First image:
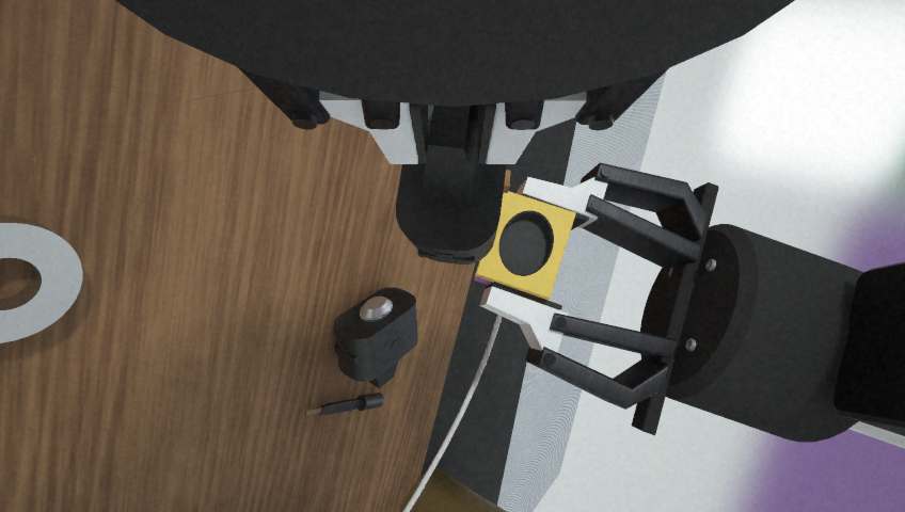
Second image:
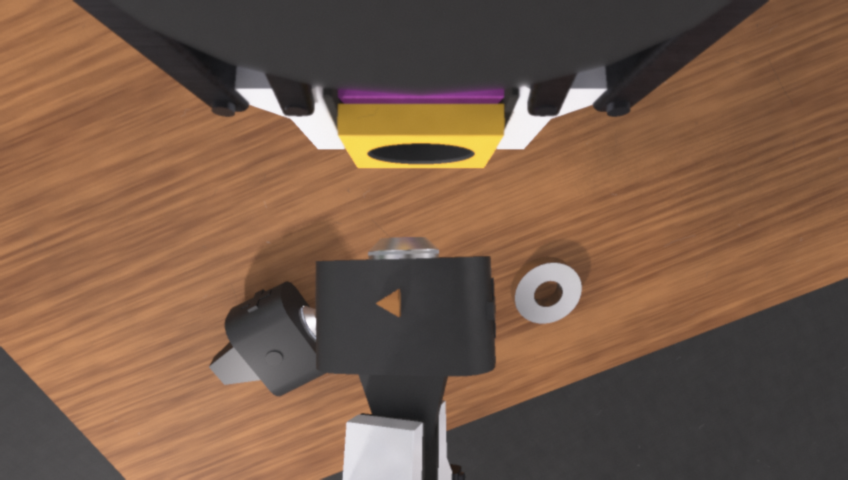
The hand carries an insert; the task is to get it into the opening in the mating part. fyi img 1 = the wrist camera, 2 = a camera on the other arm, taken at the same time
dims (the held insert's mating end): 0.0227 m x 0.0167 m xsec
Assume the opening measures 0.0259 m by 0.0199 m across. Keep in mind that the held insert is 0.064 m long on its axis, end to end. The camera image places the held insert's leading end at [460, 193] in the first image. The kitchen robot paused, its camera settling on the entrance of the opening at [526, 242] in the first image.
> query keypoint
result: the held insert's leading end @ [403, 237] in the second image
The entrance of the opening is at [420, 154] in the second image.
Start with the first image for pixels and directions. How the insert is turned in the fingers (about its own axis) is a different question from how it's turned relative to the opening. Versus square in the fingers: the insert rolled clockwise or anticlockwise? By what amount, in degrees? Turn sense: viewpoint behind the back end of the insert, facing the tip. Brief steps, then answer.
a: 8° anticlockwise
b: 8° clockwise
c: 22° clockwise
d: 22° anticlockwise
Across its tip, its midline runs from [446, 191] to [474, 194]
Square in the fingers, that would run from [446, 193] to [474, 193]
So it's rolled about 8° clockwise
Answer: b
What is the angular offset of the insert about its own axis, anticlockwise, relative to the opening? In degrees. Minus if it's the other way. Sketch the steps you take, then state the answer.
Across its tip, its midline runs from [446, 191] to [474, 194]
Matched to the opening, that would run from [446, 188] to [474, 197]
So it's rolled about 11° anticlockwise
Answer: 11
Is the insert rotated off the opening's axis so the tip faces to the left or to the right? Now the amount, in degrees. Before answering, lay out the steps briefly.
Tip at [460, 193]
50 mm back along its center line: [453, 141]
If it were straight, that would be at [460, 138]
The difference has a component of 7.3 px to the left
At about 3.74 px/mm, that's 7.3 / 3.74 = 2.0 mm
Its back end leans asin(2.0 / 50) = 2° that way, so its tip points to the right
Answer: 2° right
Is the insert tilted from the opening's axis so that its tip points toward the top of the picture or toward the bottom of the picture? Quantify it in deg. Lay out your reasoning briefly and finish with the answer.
Tip at [460, 193]
50 mm back along its center line: [453, 141]
If it were straight, that would be at [460, 138]
The difference has a component of 3.1 px toward the bottom of the picture
At about 3.53 px/mm, that's 3.1 / 3.53 = 0.9 mm
Its back end leans asin(0.9 / 50) = 1° that way, so its tip points toward the top of the picture
Answer: 1° up
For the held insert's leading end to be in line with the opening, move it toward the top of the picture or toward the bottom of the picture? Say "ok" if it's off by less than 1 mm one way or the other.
down
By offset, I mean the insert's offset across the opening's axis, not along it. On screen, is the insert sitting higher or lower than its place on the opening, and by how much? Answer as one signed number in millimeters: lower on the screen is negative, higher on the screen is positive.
+15.1 mm
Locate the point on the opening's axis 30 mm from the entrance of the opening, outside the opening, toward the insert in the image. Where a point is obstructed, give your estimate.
[538, 226]
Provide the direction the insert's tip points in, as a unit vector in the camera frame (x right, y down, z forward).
[0.06, 0.16, 0.98]
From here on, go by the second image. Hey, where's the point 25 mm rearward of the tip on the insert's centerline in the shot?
[405, 317]
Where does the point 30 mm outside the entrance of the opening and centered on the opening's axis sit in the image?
[420, 272]
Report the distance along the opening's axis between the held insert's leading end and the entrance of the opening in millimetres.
19.2 mm
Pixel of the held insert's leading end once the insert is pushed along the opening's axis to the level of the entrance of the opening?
[403, 178]
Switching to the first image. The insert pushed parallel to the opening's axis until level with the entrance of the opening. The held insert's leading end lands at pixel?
[460, 206]
